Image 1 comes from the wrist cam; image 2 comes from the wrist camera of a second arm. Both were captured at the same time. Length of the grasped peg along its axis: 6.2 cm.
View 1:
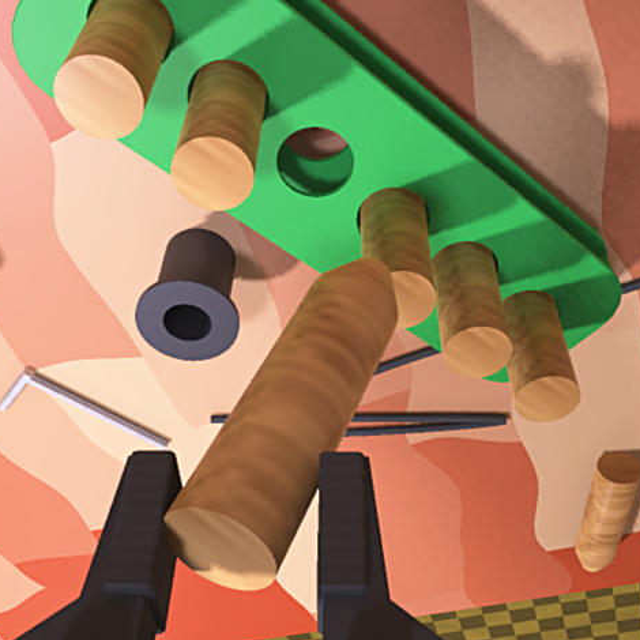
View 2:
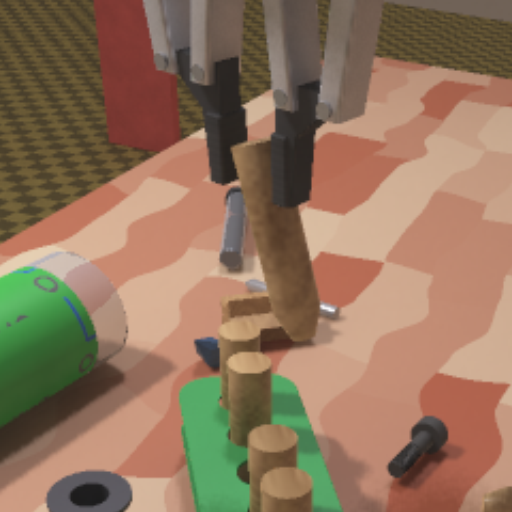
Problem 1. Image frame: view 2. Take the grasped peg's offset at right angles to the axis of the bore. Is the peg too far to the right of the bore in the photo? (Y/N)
Y
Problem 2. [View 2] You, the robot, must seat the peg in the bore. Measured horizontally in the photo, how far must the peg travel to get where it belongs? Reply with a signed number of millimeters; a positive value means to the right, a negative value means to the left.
-14 mm
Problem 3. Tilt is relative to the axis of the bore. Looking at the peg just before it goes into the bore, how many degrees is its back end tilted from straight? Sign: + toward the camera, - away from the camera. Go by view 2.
-14°
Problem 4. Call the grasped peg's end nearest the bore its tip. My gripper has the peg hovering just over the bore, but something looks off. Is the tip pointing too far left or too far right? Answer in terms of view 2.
Too far right.
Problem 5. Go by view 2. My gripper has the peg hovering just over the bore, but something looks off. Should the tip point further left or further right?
Further left.
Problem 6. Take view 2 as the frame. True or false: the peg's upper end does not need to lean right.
false
